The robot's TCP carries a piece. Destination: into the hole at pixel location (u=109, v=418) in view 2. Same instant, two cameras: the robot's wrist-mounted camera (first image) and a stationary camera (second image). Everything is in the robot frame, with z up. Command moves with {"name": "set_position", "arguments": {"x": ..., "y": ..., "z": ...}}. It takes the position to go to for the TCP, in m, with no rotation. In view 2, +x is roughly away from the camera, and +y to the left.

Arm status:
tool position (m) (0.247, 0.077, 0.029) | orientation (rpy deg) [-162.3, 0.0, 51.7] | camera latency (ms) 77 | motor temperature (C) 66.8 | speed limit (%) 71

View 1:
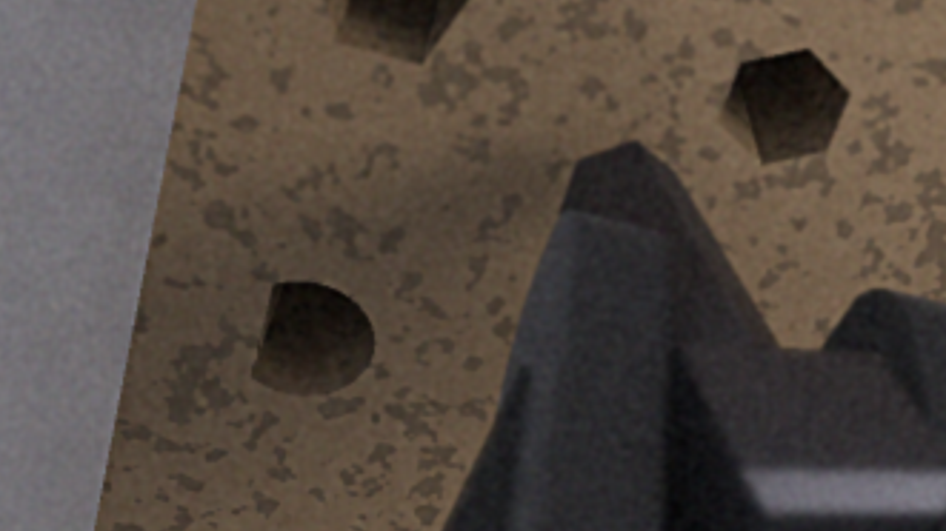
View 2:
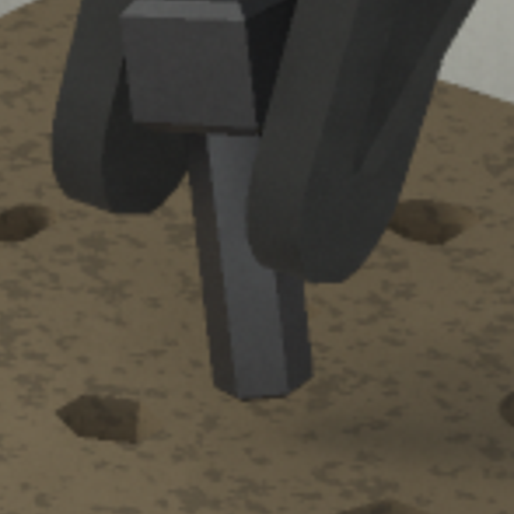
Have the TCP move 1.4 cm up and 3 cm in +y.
{"name": "set_position", "arguments": {"x": 0.247, "y": 0.107, "z": 0.043}}
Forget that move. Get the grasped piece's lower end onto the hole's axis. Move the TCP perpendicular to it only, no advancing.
{"name": "set_position", "arguments": {"x": 0.247, "y": 0.088, "z": 0.029}}
